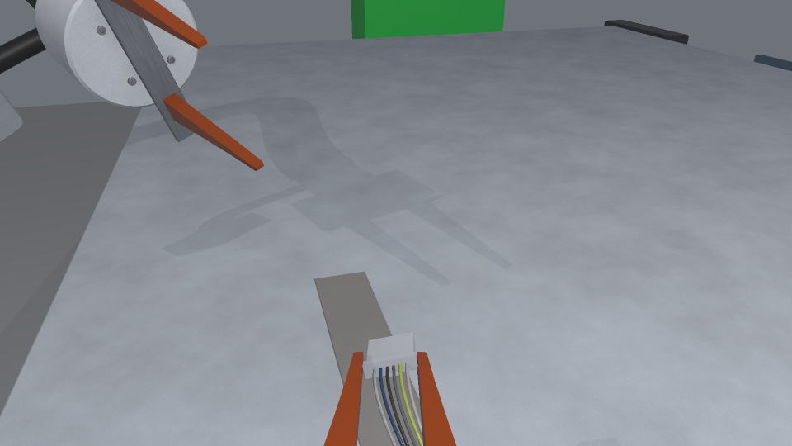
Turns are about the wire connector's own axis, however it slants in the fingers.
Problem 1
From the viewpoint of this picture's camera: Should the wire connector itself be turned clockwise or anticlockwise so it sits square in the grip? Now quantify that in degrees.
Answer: clockwise, 13 degrees

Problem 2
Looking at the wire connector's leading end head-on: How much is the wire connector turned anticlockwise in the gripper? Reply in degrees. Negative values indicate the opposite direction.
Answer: -13

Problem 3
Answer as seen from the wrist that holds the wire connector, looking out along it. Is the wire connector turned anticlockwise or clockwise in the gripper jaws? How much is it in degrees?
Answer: anticlockwise, 13 degrees

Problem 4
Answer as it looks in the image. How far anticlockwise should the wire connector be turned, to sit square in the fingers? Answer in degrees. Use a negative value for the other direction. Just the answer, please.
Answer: -13
